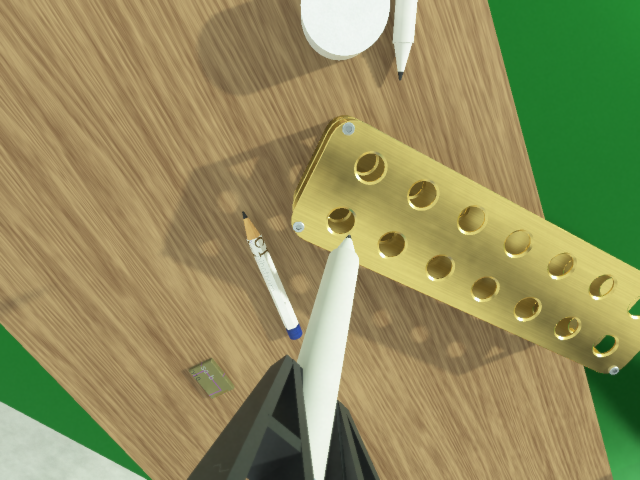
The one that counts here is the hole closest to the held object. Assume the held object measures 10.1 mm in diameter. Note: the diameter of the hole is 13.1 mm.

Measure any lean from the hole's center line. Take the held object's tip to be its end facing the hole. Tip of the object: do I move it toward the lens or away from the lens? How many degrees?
Away from the lens, 4°
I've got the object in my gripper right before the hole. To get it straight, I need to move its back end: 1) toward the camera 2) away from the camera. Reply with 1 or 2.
1
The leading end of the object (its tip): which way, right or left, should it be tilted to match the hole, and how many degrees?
Left, 15°
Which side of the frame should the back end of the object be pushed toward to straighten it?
Right
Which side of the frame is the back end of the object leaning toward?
Left
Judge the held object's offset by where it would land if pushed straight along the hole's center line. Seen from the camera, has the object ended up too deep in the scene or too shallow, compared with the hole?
Too shallow
